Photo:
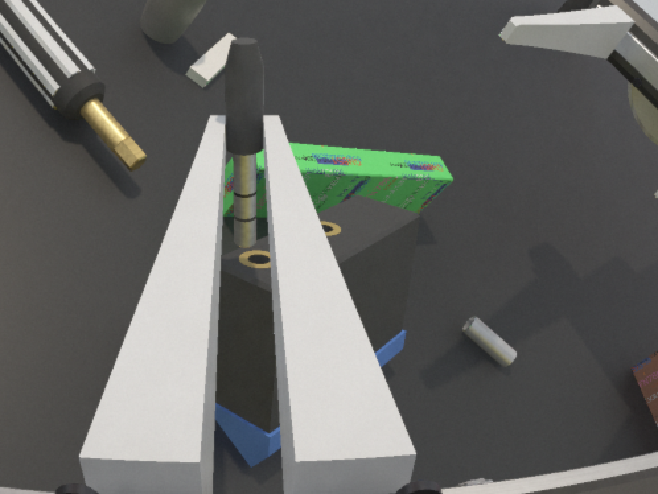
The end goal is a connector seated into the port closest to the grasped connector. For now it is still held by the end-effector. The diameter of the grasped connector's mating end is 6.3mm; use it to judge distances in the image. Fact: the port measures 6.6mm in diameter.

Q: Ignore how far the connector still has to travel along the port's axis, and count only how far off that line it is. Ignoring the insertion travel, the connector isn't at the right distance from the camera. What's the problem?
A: It's too close to the camera.
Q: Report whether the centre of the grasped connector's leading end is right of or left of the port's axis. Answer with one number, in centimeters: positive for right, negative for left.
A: -0.4
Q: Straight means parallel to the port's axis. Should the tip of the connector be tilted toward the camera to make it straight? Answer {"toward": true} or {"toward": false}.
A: {"toward": true}
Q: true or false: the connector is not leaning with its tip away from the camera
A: false
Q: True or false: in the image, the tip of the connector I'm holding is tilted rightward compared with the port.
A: True
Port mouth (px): (259, 259)
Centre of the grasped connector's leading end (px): (245, 244)
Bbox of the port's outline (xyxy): [247, 254, 270, 264]
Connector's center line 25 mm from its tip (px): (244, 164)
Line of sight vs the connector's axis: 58 deg
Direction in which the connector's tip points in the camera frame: [0.00, 0.94, 0.35]
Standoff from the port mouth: 0.6 cm
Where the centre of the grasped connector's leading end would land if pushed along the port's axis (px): (244, 262)
